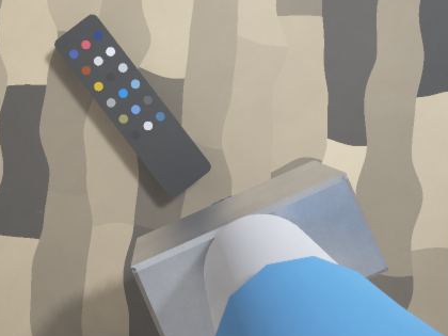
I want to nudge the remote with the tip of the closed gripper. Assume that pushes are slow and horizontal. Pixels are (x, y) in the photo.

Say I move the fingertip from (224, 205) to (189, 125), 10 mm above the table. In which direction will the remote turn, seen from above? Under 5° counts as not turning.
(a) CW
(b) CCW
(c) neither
b
